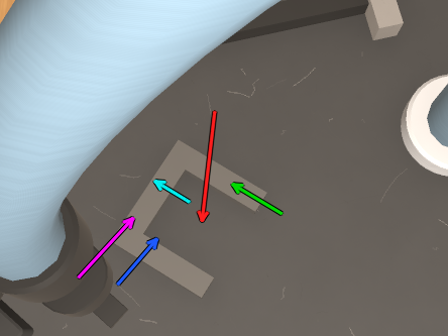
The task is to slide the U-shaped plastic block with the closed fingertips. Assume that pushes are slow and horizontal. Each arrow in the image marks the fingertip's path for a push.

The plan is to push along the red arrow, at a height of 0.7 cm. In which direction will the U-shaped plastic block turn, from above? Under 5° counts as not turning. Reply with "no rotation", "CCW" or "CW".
CW
